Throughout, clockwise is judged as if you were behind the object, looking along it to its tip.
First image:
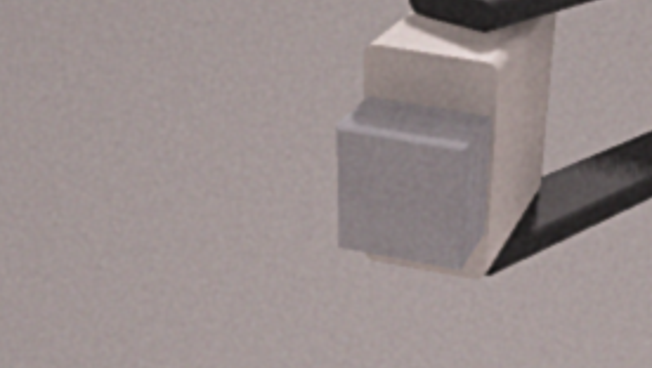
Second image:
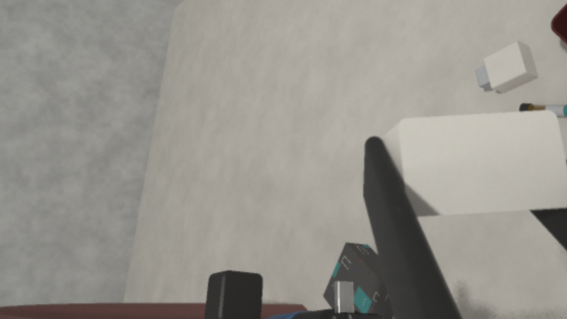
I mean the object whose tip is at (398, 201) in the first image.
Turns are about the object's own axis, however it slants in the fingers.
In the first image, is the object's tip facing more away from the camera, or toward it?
toward

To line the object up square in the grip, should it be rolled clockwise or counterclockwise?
clockwise

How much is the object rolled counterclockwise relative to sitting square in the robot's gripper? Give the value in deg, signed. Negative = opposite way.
4

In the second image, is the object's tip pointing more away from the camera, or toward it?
away
